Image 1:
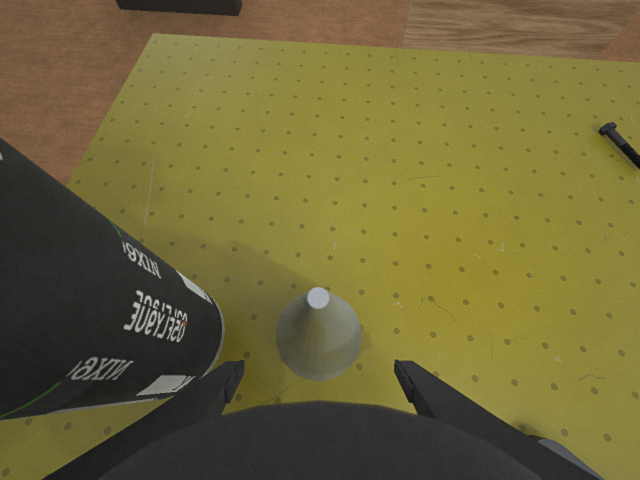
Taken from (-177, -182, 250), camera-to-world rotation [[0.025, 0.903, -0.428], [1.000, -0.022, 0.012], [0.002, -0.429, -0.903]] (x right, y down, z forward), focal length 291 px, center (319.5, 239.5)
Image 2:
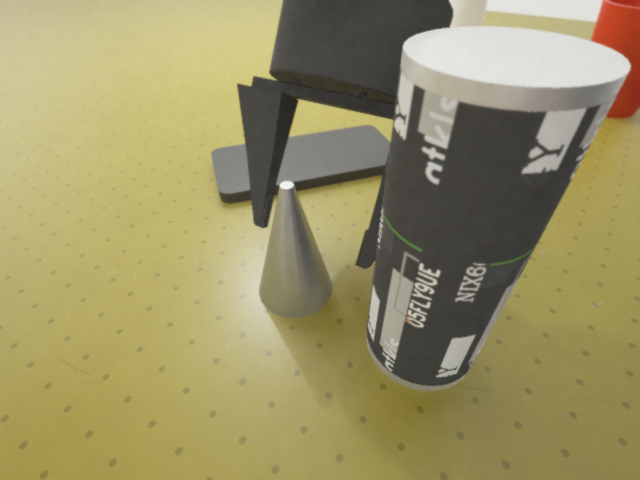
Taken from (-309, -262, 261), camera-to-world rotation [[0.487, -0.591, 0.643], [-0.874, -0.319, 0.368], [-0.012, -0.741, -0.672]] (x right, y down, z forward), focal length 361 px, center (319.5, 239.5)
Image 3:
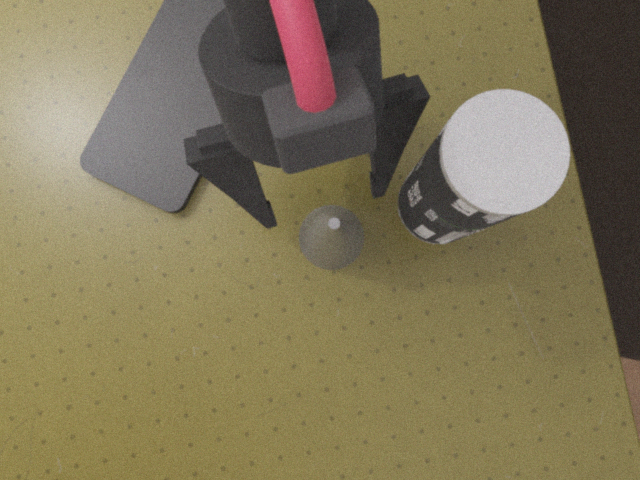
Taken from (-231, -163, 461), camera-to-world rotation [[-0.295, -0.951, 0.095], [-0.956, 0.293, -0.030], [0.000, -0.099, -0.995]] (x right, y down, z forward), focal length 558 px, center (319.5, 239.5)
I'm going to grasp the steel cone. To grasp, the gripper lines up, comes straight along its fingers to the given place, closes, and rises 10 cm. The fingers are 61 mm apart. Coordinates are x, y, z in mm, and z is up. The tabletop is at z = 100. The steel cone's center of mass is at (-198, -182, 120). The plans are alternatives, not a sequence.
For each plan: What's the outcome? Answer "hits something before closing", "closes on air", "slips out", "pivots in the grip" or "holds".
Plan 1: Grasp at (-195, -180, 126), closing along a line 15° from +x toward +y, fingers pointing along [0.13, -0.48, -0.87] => holds
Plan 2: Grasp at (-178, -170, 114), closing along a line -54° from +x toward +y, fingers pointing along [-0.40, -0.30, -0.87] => closes on air
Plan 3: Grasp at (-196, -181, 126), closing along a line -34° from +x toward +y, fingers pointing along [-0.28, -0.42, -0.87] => holds
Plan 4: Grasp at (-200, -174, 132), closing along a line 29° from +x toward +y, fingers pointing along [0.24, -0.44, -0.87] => slips out
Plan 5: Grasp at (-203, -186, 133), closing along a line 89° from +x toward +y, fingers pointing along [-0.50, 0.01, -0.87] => hits something before closing
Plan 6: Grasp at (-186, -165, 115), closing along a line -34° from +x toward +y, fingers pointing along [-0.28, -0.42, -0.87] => closes on air
